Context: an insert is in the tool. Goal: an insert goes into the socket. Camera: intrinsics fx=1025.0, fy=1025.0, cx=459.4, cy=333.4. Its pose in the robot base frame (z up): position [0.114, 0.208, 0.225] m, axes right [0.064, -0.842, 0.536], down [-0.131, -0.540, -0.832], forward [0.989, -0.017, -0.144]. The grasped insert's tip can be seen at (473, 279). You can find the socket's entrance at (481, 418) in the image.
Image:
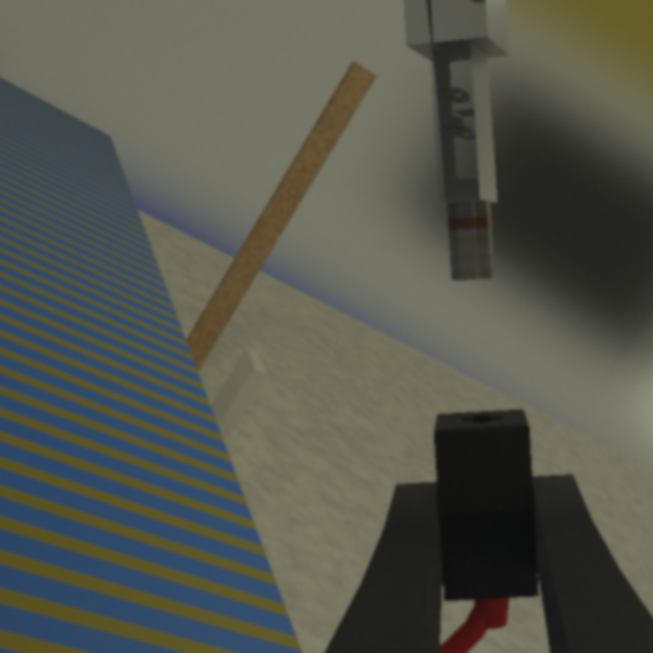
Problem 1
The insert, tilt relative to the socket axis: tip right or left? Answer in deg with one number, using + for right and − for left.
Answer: 0

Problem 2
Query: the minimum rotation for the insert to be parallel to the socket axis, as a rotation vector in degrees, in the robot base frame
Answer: [0, -1, 1]

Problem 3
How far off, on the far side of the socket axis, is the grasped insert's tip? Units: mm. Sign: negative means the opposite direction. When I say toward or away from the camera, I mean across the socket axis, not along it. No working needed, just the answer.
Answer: -3.1

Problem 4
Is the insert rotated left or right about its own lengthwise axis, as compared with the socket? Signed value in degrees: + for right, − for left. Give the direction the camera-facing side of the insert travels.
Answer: -13

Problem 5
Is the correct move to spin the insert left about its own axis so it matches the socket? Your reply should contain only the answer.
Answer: no

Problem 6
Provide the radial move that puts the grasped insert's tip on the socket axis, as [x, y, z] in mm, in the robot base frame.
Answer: [3.1, 0.1, -0.2]

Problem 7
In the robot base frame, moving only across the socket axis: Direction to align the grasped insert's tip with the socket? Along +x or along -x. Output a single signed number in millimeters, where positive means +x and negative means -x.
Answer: 3.1

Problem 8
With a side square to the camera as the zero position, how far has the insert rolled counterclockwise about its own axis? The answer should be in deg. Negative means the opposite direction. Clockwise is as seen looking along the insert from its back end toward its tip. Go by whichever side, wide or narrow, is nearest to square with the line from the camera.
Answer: -13
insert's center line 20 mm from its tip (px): (464, 131)
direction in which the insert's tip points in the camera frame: [0.06, 1.00, 0.07]
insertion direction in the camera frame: [0.06, 0.99, 0.10]
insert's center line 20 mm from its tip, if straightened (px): (464, 130)
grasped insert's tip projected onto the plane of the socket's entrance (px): (481, 422)
